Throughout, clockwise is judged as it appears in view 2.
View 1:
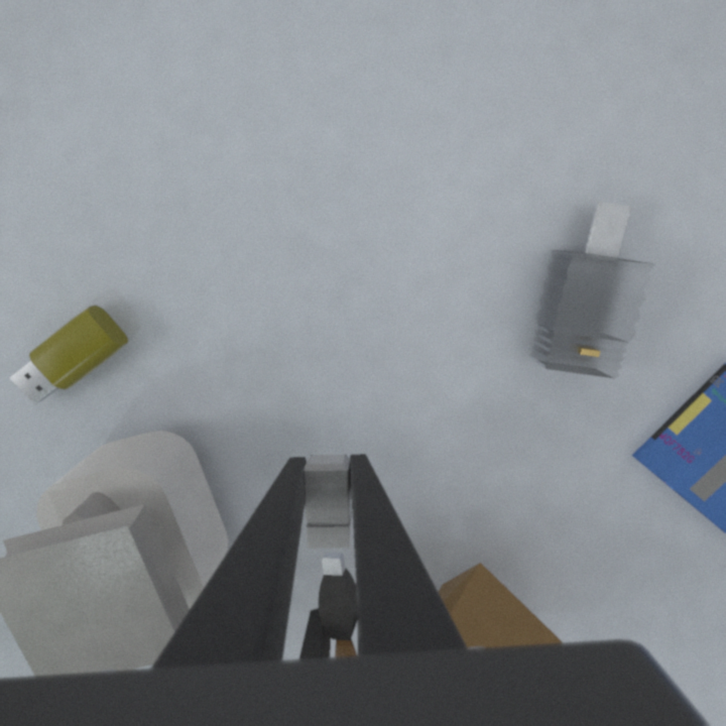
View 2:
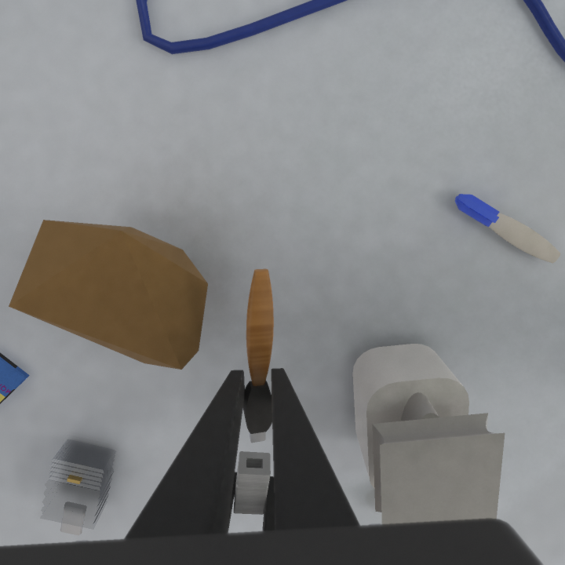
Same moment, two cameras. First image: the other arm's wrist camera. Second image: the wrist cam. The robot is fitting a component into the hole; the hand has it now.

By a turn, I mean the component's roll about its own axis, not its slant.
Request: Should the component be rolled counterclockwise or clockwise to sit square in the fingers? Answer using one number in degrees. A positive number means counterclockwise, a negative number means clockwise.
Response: -11
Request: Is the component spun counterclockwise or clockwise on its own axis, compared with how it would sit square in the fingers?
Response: counterclockwise
